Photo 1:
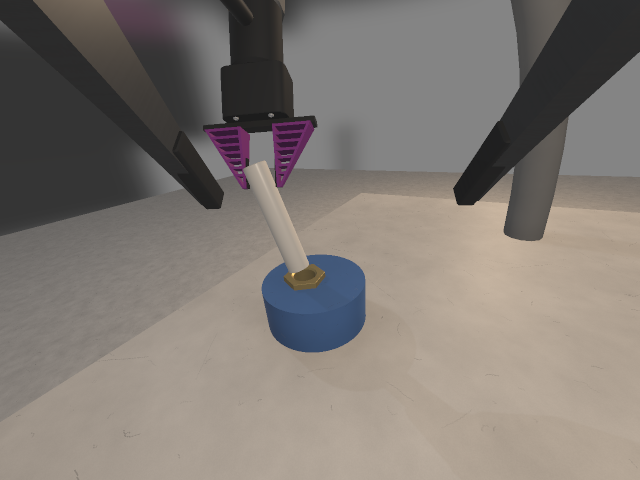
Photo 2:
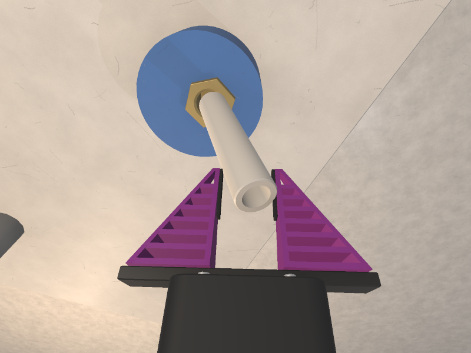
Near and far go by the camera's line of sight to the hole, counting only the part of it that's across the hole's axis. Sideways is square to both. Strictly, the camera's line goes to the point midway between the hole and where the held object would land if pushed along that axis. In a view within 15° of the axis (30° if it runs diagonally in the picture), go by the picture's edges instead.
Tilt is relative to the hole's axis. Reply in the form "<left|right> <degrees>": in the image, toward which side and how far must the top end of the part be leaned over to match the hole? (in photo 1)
right 15
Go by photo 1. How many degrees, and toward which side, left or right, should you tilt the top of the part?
15 degrees, right
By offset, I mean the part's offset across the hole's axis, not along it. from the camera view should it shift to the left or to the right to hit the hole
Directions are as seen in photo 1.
to the right
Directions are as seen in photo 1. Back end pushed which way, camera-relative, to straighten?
Toward the camera.
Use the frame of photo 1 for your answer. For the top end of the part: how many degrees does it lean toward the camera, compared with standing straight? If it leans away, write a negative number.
-10°
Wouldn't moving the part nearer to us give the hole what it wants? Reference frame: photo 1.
No
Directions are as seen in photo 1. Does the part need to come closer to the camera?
No.
